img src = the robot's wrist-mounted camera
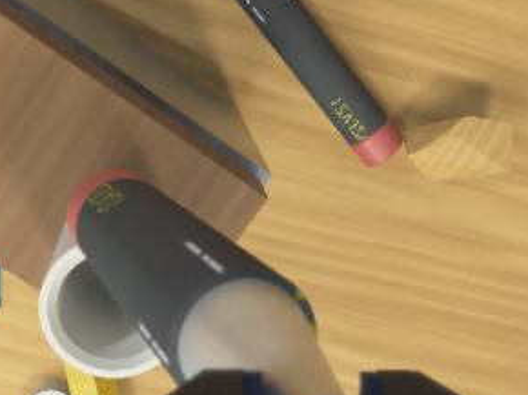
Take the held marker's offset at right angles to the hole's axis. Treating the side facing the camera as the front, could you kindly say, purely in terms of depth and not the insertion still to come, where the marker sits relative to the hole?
In front of it
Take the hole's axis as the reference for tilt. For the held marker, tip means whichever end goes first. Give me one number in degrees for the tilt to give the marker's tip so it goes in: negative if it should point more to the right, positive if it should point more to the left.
-12°
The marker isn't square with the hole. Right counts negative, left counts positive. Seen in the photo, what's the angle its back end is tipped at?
-12°
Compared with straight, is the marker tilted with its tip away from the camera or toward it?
It's tilted with its tip away from the camera.
